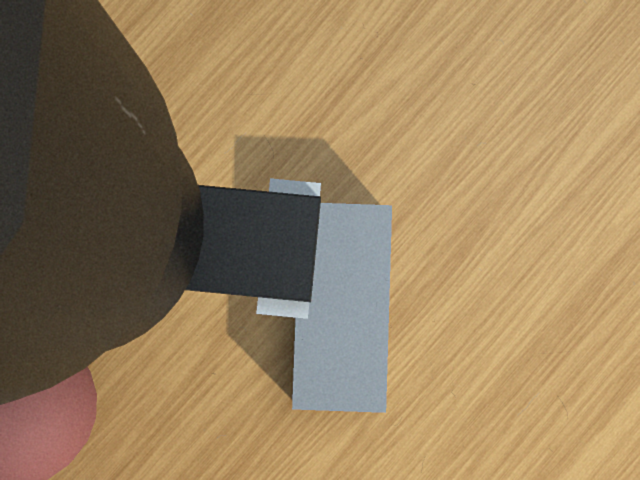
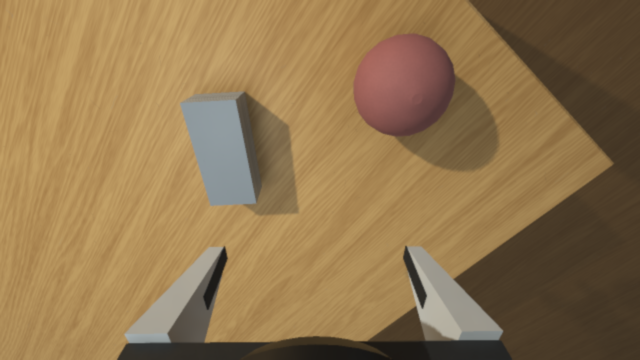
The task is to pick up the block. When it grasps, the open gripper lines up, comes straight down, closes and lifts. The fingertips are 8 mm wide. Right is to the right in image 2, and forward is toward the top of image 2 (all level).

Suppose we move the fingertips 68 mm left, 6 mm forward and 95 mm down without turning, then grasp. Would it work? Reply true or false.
true
